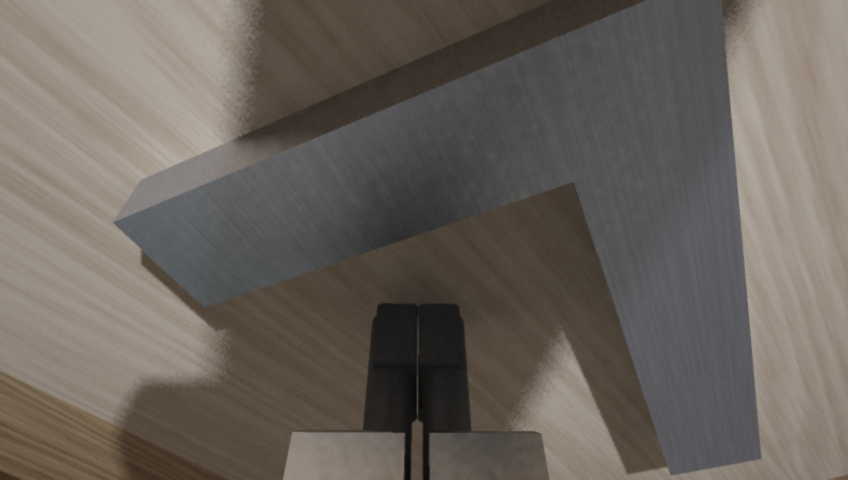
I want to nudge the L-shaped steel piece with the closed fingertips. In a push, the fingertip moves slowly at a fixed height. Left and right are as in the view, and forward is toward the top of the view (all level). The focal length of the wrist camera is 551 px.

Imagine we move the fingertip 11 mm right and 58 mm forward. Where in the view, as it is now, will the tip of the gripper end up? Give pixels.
(480, 118)

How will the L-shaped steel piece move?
It slides, and turns clockwise by about 20° (seen from above).

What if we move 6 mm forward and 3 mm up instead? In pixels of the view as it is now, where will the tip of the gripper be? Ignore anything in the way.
(417, 329)

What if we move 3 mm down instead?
(418, 325)
